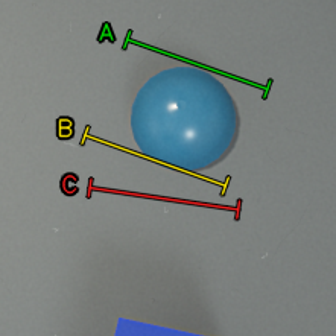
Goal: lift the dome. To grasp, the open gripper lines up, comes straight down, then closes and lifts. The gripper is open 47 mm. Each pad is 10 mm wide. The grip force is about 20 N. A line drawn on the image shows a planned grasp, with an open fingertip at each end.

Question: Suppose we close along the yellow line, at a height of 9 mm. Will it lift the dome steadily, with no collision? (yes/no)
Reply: no
